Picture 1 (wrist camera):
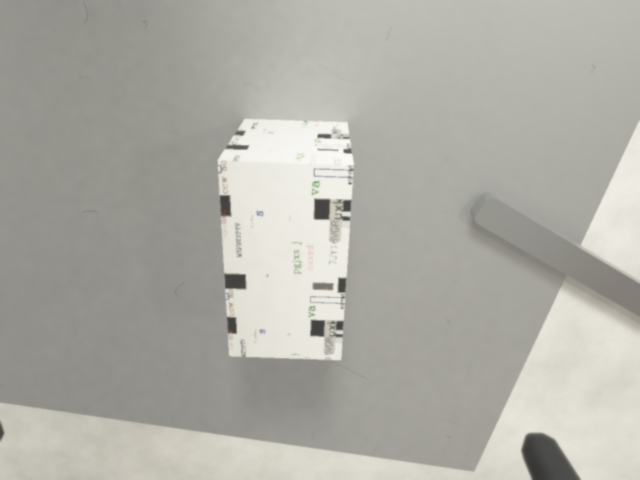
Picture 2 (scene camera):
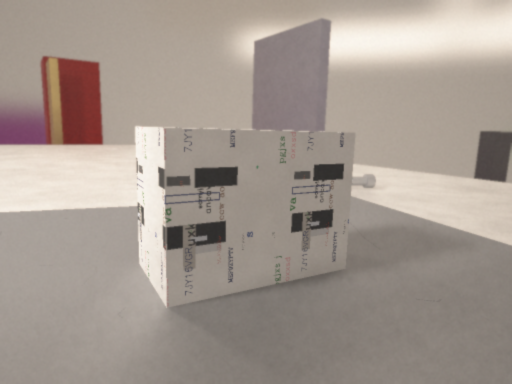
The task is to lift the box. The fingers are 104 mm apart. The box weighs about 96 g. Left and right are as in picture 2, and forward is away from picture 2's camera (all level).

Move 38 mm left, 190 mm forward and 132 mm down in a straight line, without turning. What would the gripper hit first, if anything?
Nothing
